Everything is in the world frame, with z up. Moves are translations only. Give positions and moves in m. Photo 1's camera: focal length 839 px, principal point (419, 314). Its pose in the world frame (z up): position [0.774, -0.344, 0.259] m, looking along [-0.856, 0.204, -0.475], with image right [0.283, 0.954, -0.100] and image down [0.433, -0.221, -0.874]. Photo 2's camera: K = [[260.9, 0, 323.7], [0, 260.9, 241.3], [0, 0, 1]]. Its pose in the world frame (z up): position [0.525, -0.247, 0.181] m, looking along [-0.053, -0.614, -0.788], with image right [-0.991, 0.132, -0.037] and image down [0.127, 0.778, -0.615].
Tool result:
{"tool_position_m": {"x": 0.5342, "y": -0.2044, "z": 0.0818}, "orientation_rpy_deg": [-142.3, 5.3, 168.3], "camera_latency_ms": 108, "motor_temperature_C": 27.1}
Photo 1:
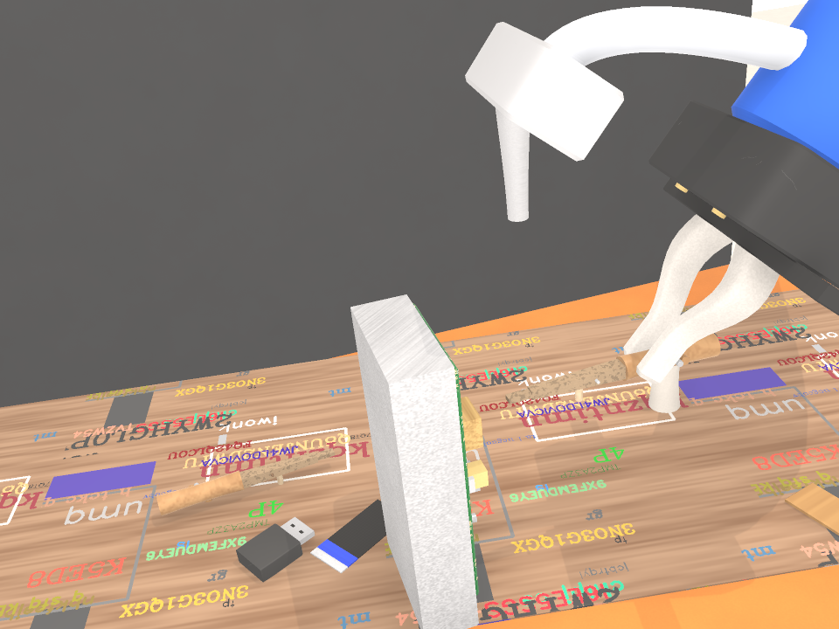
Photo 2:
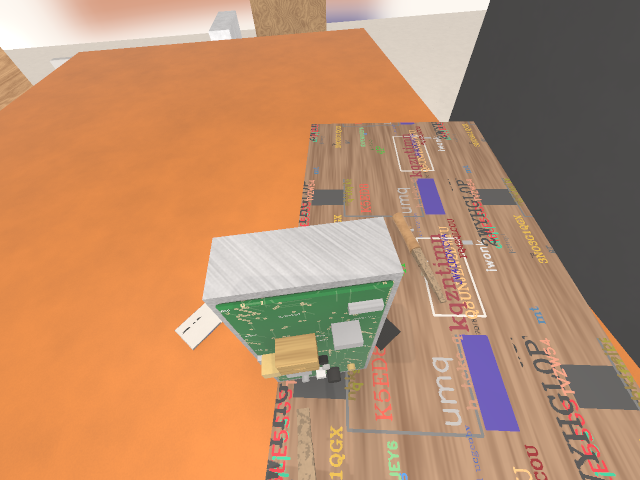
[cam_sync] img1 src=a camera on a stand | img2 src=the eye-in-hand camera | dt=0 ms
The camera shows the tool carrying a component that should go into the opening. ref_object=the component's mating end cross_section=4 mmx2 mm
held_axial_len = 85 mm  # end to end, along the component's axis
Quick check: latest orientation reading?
[-142.3, 5.3, 168.3]
